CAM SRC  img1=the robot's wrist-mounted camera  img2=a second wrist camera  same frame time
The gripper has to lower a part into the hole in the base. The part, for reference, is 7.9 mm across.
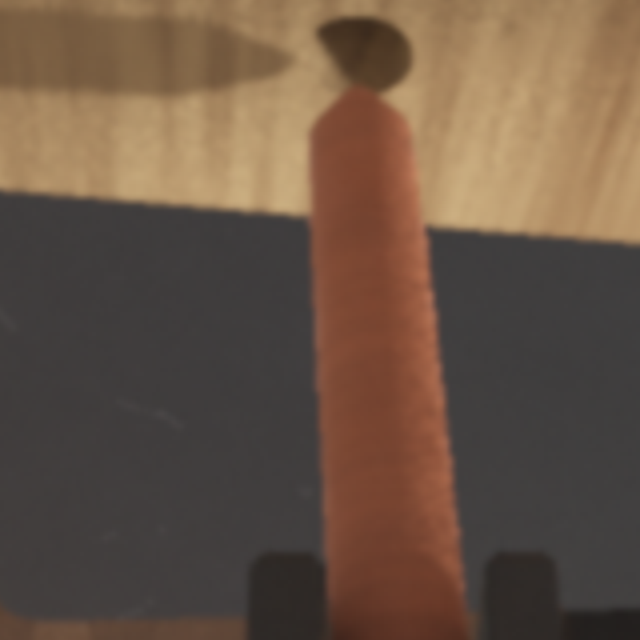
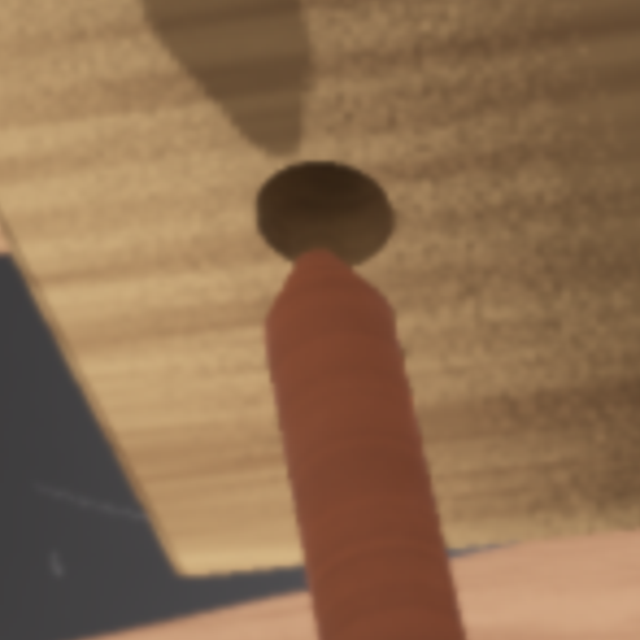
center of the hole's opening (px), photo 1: (358, 57)
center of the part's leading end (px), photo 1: (357, 102)
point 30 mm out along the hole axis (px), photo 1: (352, 390)
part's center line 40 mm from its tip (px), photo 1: (390, 520)
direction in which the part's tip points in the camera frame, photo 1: [-0.07, -0.81, 0.58]
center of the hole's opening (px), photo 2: (324, 217)
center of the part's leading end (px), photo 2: (316, 268)
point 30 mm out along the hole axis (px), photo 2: (304, 621)
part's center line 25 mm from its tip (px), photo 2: (385, 606)
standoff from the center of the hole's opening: 4.2 mm
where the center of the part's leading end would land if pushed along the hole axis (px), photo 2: (319, 218)
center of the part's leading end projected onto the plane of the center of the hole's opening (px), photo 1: (358, 60)
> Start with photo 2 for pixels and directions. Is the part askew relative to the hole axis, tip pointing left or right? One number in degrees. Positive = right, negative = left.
-11
